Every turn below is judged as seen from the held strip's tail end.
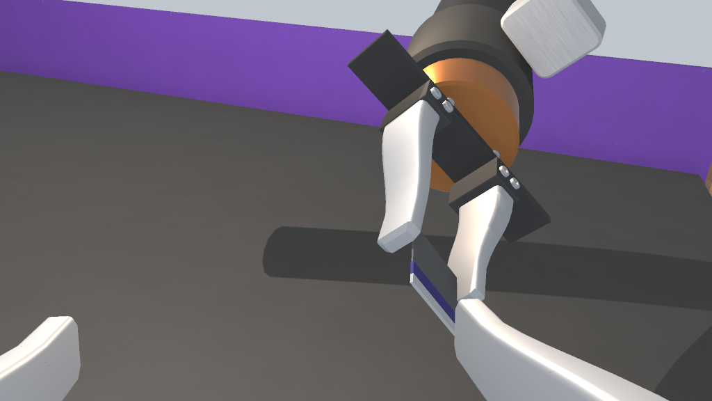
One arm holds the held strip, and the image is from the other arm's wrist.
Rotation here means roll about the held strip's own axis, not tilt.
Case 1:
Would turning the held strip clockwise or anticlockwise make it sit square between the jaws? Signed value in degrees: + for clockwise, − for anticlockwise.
8
